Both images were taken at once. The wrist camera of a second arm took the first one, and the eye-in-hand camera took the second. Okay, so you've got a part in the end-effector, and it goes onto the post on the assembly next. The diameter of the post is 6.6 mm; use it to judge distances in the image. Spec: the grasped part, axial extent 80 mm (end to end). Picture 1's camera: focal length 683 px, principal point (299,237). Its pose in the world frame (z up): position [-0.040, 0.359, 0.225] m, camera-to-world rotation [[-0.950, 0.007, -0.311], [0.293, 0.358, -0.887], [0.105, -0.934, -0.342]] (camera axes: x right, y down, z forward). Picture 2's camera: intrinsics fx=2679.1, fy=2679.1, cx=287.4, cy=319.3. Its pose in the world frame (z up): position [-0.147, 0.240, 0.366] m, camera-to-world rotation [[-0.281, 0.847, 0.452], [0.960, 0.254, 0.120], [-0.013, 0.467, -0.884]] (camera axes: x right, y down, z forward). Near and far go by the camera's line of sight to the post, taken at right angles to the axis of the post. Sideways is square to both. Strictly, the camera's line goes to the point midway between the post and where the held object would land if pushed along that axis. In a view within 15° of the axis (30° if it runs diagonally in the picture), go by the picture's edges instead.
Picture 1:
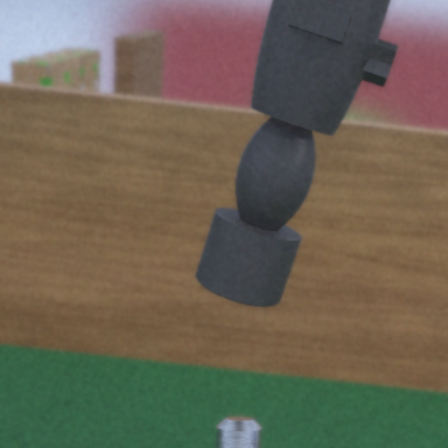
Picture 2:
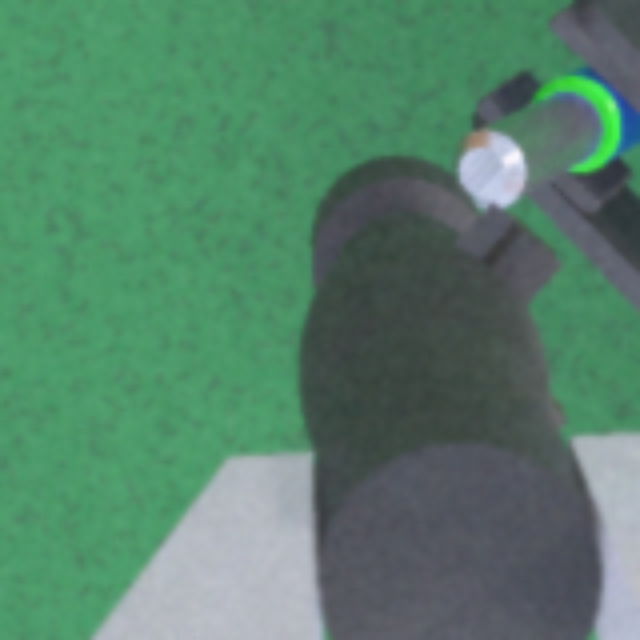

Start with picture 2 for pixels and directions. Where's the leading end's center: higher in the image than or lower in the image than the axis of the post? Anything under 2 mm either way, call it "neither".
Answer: neither
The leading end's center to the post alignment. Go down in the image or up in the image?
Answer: up
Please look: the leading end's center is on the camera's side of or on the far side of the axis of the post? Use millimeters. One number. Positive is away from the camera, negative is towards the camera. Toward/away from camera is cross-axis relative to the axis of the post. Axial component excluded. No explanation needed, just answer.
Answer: 0.8
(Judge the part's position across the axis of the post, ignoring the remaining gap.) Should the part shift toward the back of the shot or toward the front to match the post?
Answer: Toward the front
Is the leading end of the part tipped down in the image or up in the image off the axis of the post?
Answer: up
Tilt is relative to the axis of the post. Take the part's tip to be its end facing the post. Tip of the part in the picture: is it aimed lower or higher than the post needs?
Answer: higher
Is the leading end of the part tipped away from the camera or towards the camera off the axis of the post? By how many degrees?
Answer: 21.8 degrees away
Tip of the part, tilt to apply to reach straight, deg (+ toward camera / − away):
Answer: 21.8°
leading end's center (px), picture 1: (237,288)
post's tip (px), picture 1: (239,418)
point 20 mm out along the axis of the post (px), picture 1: (247,280)
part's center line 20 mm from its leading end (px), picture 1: (280,158)
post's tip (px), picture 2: (482,173)
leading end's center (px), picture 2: (396,238)
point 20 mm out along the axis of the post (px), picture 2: (389,221)
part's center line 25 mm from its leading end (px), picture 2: (410,314)
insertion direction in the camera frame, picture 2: [0.41, -0.23, 0.88]
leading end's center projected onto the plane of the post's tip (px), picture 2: (482,192)
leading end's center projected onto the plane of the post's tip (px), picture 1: (230,419)
